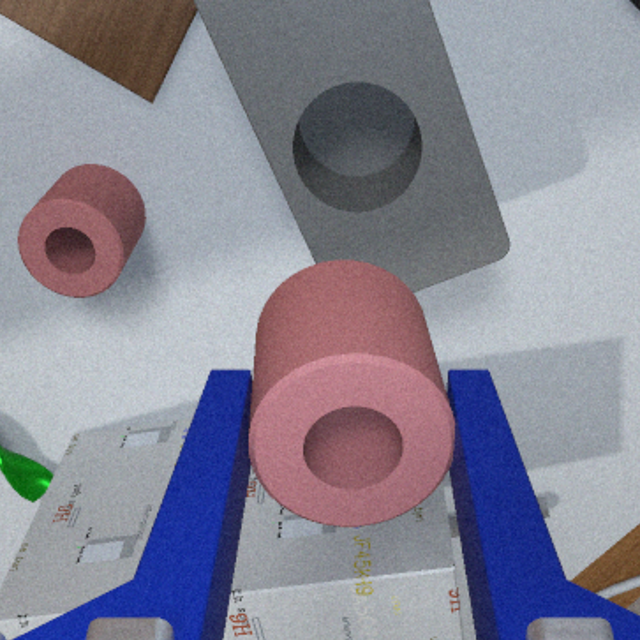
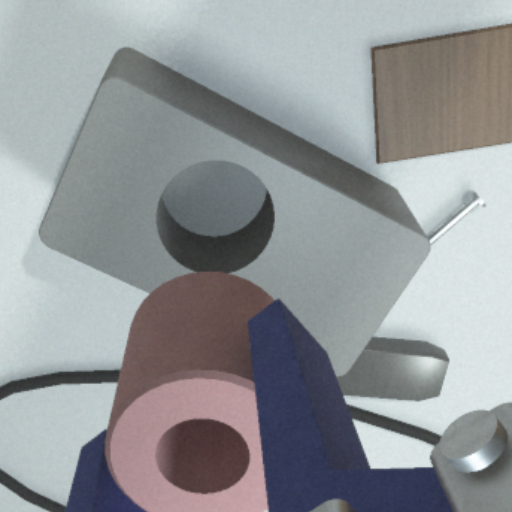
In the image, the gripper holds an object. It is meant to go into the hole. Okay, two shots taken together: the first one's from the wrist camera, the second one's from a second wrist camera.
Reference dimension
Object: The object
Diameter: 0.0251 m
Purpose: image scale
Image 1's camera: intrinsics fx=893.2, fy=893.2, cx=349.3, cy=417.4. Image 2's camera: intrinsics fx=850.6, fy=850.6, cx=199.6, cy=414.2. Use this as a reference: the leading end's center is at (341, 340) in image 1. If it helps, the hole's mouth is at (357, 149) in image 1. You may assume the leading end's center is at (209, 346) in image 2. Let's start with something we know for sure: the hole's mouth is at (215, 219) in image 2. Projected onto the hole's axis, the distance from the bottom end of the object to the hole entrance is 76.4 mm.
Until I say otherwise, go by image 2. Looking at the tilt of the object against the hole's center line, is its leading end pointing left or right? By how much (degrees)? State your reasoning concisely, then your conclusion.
Leading end at (209, 346)
20 mm back along its center line: (205, 419)
If it were straight, that would be at (211, 415)
The difference has a component of 6.2 px left
At about 7.42 px/mm, that's 6.2 / 7.42 = 0.8 mm
Its rear end leans asin(0.8 / 20) = 2° that way, so its leading end points right
Answer: 2° right
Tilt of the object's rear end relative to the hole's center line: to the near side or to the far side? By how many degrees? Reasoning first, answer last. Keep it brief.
If it were straight, the object would be seen about 28° from end-on
It's seen about 30° from end-on
Its rear end leans 30 - 28 = 2° to the far side, so its leading end points to the near side
Answer: 2° to the far side
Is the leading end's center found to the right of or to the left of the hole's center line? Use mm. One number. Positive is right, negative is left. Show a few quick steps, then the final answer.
Leading end at (209, 346), hole at (215, 219)
Gap along the axis ≈ 76.4 mm
Pushed straight in, it lands at (206, 191)
Its miss has a component of 7.8 px left
Scale that way ≈ 4.3 px/mm
Offset = 7.8 / 4.3 = 1.8 mm
Answer: -1.8
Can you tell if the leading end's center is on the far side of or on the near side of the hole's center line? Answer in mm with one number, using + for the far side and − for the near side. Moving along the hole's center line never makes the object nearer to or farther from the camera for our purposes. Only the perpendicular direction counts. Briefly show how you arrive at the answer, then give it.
Image 2: leading end at (209, 346), hole at (215, 219)
Image 1: leading end at (341, 340), hole at (357, 149)
Let g be the gap along the axis, d the offset away from image 2's camera, and s the offset to the right in image 2
s ≈ -1.8 mm
In image 2 it looks 19.0 mm out along the axis: 0.33 g + 0.94 d + 0.01 s = 19.0
In image 1 it looks 26.7 mm out along the axis: 0.27 g - 0.73 d - 0.62 s = 26.7
Solving: g = 76.7 mm, d = -6.7 mm
Answer: -6.7
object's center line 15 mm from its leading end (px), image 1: (347, 392)
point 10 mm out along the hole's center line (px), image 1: (357, 163)
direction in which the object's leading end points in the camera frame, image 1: [-0.06, -0.53, 0.84]
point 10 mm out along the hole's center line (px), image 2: (216, 234)
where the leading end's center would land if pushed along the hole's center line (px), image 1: (344, 179)
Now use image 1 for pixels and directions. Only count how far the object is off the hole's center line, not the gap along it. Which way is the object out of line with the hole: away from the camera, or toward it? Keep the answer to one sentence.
It is out of line away from the camera.
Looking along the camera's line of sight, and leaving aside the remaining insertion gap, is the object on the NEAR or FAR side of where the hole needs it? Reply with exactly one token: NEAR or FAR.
FAR
